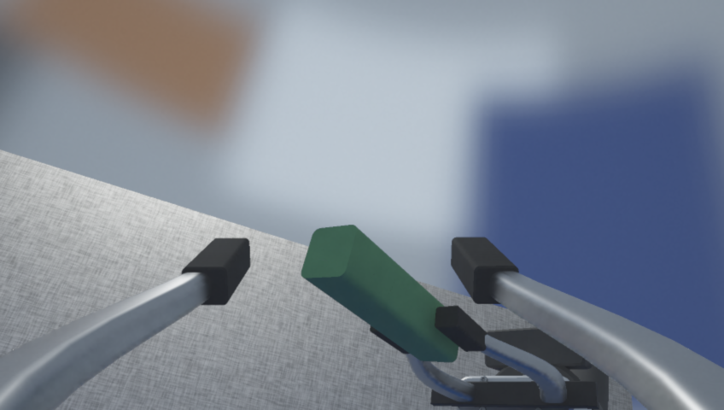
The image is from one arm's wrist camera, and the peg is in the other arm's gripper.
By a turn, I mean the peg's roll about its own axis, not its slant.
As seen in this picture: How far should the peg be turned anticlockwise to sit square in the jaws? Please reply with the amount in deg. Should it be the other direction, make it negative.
+5

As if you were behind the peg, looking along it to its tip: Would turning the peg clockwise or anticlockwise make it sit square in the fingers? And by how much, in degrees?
5° clockwise
